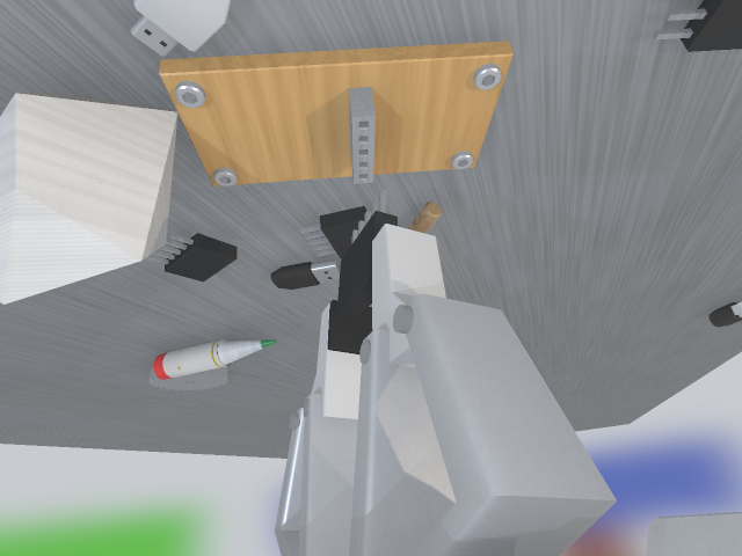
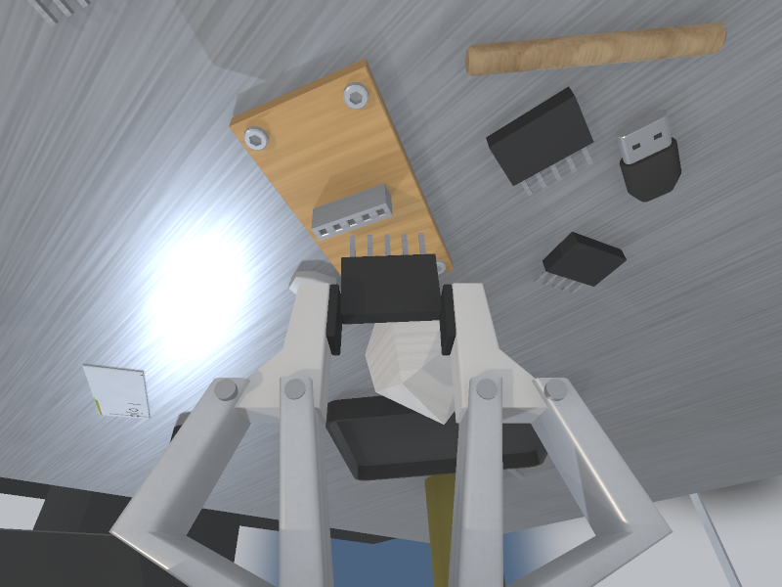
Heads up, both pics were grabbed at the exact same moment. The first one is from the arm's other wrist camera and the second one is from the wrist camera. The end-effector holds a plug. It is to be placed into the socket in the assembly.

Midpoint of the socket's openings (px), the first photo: (363, 153)
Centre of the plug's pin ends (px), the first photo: (368, 212)
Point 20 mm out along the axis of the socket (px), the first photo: (371, 214)
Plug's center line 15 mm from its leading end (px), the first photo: (366, 257)
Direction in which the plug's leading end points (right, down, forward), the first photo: [0.03, -0.87, 0.48]
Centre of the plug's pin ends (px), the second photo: (386, 235)
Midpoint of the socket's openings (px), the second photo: (351, 222)
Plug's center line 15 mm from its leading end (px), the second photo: (389, 278)
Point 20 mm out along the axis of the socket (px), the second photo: (351, 269)
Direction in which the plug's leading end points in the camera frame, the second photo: [-0.05, -0.86, 0.51]
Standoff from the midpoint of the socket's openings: 11.5 mm
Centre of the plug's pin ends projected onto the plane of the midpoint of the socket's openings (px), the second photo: (385, 210)
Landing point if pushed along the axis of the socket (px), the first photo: (364, 180)
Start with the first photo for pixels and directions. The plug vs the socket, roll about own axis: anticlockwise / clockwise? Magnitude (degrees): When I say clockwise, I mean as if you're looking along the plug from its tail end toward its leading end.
22 degrees clockwise
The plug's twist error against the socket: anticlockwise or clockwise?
The twist error is clockwise.
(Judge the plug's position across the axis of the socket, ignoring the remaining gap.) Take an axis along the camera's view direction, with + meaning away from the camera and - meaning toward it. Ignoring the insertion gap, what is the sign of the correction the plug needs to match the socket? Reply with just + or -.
-
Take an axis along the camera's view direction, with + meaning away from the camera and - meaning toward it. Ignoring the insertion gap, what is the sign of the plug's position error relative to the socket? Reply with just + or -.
+
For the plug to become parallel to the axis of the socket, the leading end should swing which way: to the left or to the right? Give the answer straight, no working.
Left
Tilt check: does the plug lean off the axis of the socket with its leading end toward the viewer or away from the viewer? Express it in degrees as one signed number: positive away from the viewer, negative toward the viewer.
+4
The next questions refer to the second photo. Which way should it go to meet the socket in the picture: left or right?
Left
